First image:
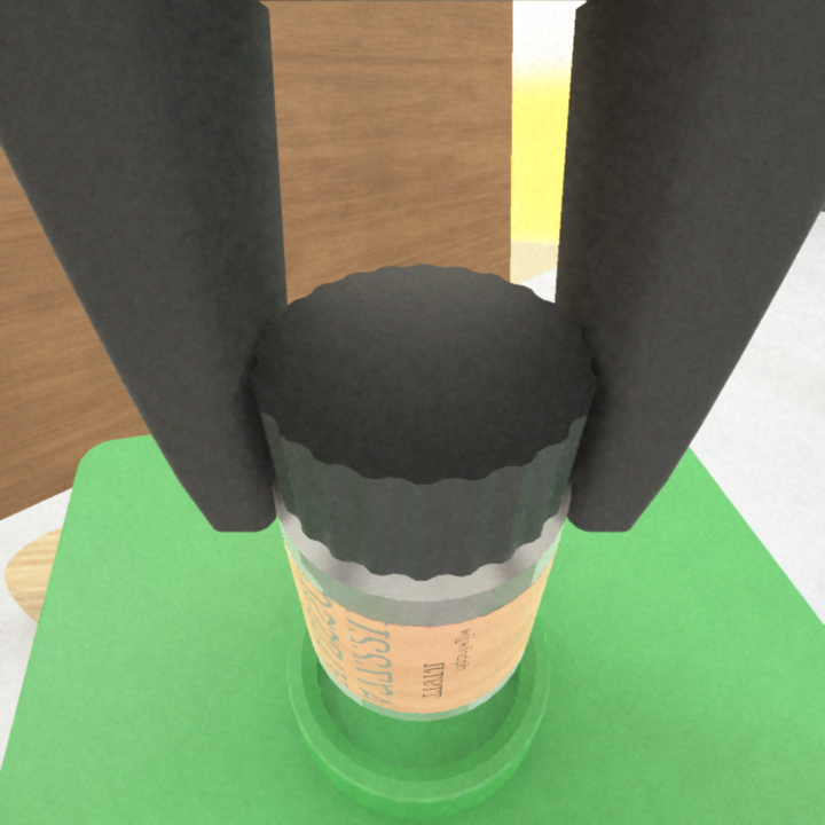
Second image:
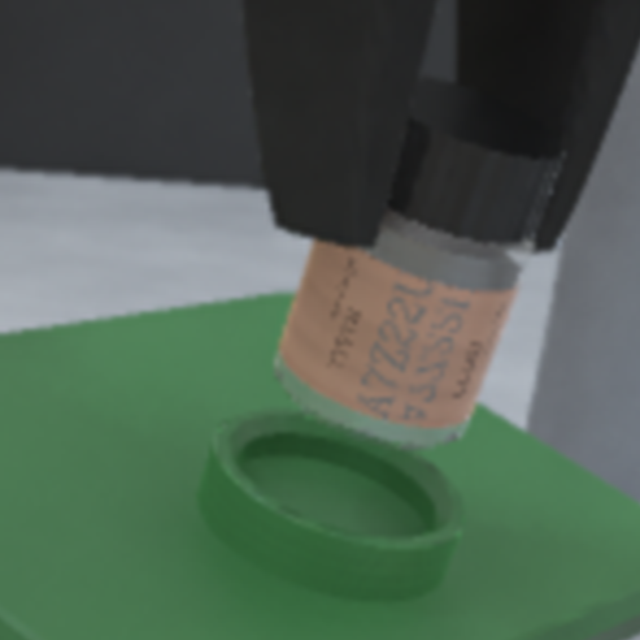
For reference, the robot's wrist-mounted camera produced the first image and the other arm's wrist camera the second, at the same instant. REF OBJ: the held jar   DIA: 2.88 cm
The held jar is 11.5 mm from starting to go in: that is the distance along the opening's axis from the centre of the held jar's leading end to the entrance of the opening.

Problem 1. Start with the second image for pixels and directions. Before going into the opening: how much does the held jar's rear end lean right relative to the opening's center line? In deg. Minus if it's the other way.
0
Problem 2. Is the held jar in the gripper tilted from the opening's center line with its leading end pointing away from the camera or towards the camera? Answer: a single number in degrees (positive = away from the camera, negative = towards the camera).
0
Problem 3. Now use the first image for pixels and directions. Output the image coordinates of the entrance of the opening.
(418, 647)
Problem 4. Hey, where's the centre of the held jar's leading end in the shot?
(419, 610)
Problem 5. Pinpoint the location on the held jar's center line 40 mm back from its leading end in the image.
(423, 387)
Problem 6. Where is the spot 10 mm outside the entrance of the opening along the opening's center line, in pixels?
(419, 615)
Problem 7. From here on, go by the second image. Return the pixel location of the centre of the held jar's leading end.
(366, 405)
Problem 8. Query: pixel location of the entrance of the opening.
(342, 474)
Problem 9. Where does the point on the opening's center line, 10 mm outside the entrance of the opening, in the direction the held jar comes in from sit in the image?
(363, 414)
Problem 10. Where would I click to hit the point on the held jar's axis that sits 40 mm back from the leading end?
(459, 142)
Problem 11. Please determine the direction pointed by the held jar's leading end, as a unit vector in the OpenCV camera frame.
[-0.33, 0.80, 0.50]
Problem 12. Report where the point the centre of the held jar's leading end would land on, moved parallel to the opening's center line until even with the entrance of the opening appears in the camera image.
(342, 474)
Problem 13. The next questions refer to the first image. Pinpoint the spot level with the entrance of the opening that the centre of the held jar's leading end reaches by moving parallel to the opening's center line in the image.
(418, 647)
